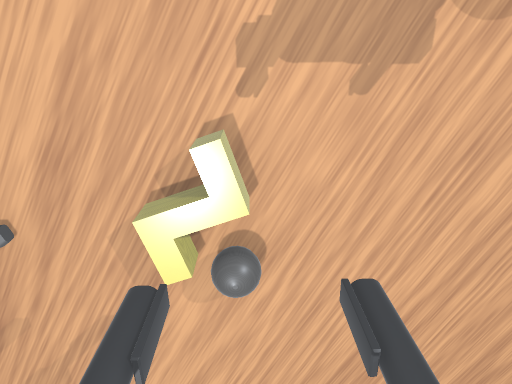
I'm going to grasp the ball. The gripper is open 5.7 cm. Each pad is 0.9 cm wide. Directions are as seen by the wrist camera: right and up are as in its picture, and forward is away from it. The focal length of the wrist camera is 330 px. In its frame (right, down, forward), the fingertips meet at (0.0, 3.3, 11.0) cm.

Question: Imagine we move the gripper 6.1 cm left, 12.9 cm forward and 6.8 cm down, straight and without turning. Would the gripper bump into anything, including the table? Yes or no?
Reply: No

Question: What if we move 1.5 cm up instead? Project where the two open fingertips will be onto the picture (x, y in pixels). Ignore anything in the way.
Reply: (168, 248) and (339, 243)

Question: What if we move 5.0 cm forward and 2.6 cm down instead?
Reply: (196, 315) and (314, 312)

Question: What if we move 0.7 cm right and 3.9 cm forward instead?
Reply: (207, 267) and (334, 263)

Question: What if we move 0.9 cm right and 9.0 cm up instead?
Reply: (196, 24) and (367, 20)

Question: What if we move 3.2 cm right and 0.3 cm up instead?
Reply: (264, 285) and (434, 279)

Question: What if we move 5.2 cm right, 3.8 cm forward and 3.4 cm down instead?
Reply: (308, 345) and (435, 341)

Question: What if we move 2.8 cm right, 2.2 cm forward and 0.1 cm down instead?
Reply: (252, 280) and (394, 276)
